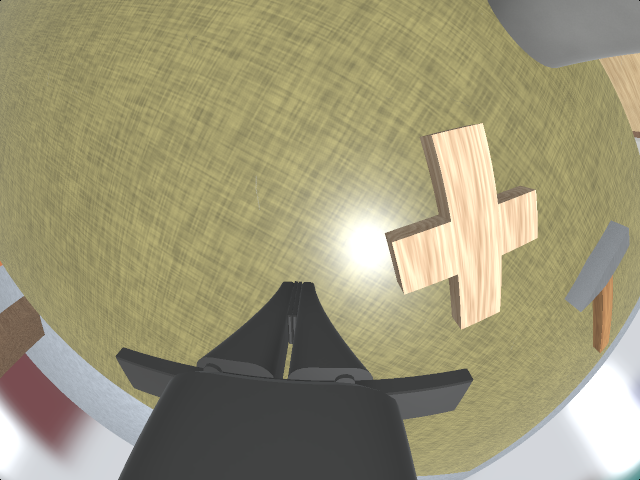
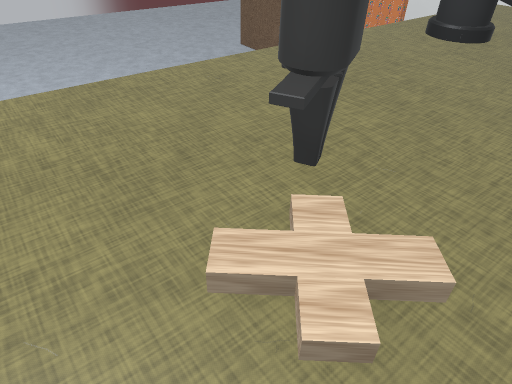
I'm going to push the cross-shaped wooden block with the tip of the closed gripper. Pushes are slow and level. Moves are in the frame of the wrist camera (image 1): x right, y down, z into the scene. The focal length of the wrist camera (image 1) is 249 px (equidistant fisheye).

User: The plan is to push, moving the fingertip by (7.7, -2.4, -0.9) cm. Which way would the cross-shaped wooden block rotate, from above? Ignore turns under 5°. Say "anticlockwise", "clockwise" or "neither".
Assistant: neither

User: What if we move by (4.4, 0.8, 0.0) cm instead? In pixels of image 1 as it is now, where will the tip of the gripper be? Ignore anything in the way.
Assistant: (385, 309)

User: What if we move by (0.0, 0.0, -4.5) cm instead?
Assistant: (286, 325)

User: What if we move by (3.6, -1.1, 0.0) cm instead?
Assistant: (371, 271)
